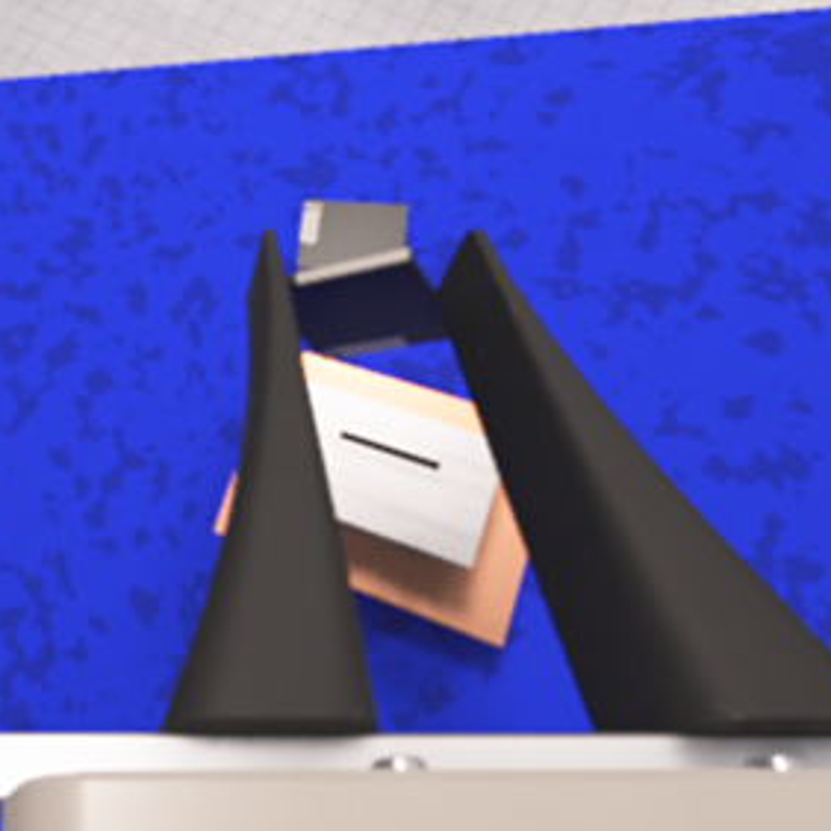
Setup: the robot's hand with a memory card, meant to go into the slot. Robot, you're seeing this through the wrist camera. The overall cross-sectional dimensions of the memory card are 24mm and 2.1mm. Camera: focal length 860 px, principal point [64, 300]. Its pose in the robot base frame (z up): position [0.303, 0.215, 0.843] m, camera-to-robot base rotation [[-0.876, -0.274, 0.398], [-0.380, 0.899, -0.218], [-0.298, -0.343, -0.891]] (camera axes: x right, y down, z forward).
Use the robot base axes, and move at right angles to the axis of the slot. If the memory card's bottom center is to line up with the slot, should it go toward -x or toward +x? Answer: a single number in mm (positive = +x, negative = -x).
-4
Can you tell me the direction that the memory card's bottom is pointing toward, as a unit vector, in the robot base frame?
[-0.32, -0.02, -0.95]
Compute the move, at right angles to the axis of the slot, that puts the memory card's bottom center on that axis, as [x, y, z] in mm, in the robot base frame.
[-3.8, 5.0, 0.0]
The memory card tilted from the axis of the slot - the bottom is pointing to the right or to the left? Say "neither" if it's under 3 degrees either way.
right
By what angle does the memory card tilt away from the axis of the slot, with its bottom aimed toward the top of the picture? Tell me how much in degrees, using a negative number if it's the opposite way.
-6
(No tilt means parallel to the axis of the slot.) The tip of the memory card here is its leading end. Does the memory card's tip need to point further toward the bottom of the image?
No
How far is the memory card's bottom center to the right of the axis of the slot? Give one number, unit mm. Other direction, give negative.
-2
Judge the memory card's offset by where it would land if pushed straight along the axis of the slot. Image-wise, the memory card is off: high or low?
High
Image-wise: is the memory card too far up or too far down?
Too far up
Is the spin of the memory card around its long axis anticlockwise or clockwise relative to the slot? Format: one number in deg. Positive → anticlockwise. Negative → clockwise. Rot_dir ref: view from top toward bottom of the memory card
23
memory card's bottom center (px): [389, 345]
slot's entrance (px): [388, 450]
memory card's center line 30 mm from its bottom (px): [333, 276]
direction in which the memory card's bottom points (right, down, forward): [0.57, 0.39, 0.72]
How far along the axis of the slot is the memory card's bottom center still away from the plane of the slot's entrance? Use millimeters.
Can't tell exactly from nearly end-on: about 62 to 86 mm. A look from the side would help.
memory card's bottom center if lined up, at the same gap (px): [403, 377]
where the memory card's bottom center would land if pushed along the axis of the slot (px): [379, 426]
